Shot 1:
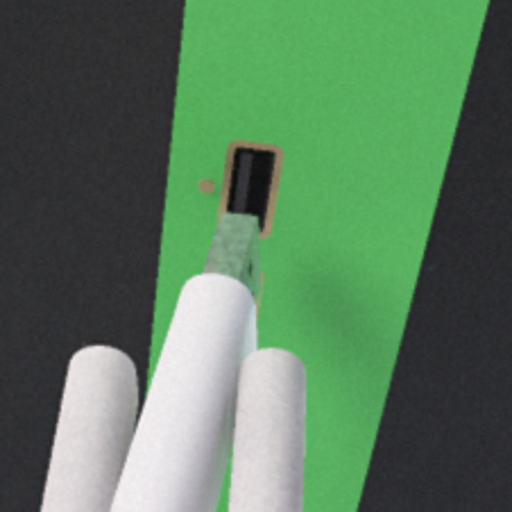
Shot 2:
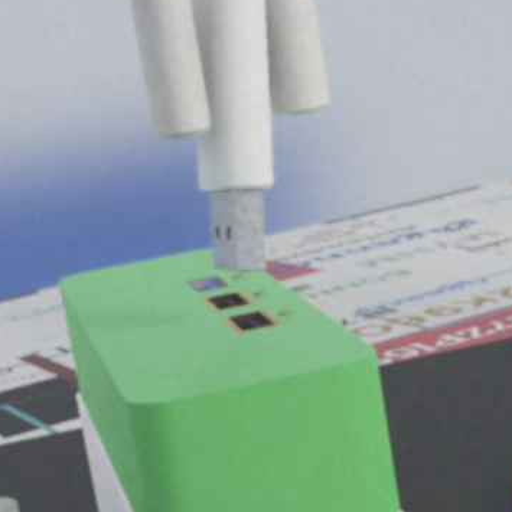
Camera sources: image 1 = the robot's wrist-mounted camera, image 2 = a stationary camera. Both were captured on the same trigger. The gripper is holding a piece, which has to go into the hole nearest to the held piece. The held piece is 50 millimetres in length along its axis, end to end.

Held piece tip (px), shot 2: (239, 269)
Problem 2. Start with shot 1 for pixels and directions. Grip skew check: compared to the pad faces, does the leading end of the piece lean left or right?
Right
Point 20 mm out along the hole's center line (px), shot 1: (241, 296)
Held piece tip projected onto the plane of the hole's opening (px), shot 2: (247, 316)
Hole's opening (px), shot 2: (251, 321)
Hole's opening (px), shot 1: (249, 190)
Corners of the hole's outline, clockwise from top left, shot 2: (227, 317), (259, 311), (276, 324), (242, 331)
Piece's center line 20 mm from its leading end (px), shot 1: (206, 370)
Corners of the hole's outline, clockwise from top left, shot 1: (235, 145), (276, 151), (263, 233), (223, 228)
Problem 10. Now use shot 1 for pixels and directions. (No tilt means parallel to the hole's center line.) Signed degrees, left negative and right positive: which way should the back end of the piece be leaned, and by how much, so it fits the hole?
+8°
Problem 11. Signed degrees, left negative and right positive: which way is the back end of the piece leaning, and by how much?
-8°
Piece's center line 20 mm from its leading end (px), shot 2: (233, 135)
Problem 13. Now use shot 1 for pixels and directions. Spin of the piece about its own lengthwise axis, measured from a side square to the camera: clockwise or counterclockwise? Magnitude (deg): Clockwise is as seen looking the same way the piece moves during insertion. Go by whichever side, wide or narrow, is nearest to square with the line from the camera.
14° counterclockwise
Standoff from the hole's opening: 7.3 mm
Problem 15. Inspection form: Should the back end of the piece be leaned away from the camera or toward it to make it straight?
The back end should be leaned 5° toward the camera.
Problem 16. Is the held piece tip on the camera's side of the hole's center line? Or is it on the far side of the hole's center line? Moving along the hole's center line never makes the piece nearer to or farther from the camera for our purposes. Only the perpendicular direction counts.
Far side
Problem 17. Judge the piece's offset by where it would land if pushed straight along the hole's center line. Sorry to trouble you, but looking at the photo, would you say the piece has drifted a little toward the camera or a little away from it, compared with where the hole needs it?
away
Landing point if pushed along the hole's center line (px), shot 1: (244, 213)
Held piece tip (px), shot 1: (242, 250)
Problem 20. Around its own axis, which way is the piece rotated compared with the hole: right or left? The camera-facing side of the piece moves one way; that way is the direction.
Left
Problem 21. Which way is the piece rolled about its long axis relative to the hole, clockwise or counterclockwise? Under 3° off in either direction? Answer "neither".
Counterclockwise
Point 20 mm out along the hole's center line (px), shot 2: (228, 188)
